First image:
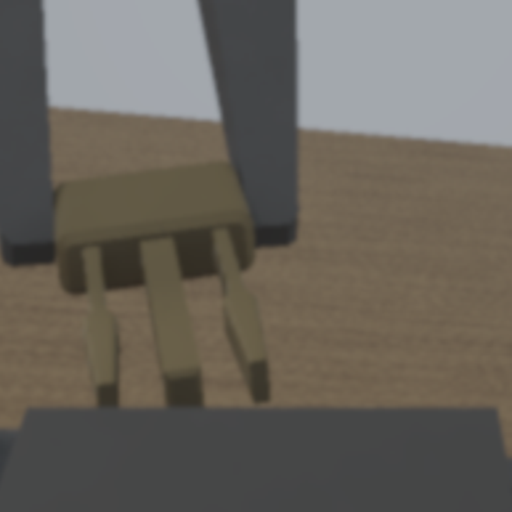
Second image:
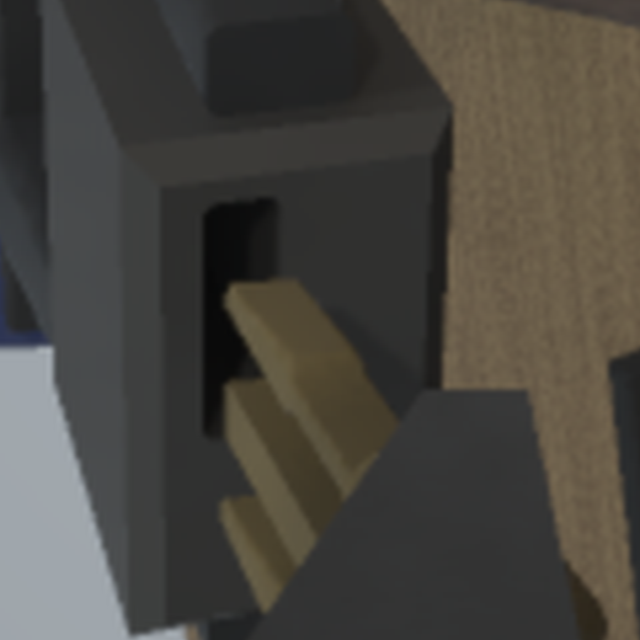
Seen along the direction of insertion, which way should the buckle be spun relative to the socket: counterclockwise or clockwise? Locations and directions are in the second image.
It should be spun counterclockwise.
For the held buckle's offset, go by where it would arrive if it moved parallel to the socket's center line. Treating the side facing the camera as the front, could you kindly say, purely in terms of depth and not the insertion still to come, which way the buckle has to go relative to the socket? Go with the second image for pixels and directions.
Toward the back
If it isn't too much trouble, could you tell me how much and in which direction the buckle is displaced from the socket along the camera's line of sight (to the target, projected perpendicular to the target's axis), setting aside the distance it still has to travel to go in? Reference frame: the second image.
2 mm toward the camera
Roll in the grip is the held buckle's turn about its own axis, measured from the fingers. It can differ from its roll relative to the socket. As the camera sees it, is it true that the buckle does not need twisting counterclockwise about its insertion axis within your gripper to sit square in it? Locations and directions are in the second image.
No
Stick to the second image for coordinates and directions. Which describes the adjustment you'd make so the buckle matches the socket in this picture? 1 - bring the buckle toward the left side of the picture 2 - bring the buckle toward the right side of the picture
2
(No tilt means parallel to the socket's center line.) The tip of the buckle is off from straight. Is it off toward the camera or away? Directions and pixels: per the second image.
away
